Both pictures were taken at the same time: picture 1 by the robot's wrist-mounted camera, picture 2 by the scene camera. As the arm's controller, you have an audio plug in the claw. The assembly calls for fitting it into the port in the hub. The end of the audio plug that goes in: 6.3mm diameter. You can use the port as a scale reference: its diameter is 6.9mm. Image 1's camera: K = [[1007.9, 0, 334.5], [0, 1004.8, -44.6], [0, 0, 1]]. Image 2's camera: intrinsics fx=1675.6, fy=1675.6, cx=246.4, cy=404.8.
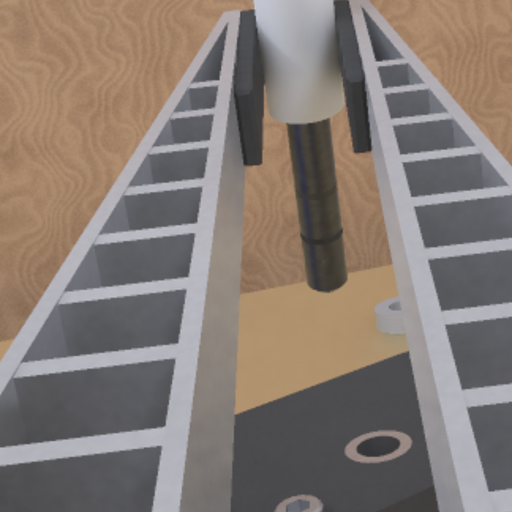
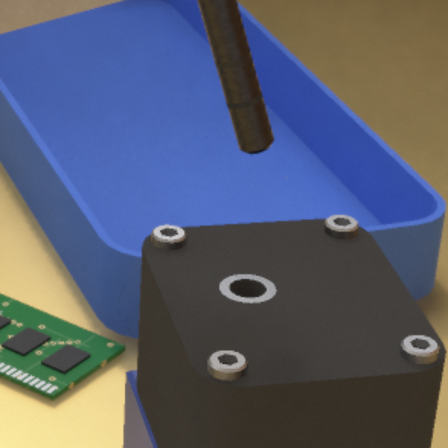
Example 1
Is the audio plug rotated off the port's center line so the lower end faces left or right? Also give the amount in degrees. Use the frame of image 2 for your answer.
Right, 19°

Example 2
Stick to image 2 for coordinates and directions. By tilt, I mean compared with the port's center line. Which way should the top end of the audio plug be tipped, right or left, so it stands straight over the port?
It should be tipped right.

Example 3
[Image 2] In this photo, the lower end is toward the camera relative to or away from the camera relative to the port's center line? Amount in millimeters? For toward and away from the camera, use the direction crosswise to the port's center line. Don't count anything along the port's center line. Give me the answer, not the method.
Away, 4.2 mm

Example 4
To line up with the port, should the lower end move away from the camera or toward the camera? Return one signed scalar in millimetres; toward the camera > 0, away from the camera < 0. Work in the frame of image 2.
4.2

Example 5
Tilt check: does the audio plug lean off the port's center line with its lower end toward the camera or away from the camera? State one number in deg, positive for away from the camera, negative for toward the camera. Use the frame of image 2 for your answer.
-2

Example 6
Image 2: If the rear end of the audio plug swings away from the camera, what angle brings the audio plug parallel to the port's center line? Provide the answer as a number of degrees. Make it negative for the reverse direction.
-2
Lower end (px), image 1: [327, 284]
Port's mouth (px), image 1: [378, 446]
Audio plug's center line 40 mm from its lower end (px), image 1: [298, 42]
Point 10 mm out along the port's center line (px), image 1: [368, 381]
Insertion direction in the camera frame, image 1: [0.15, 0.99, -0.03]
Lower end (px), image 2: [258, 148]
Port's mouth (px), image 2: [247, 288]
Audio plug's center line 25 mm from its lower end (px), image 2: [220, 13]
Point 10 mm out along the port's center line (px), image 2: [251, 239]
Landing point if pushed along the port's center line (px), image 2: [247, 277]
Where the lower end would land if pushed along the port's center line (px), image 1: [352, 453]
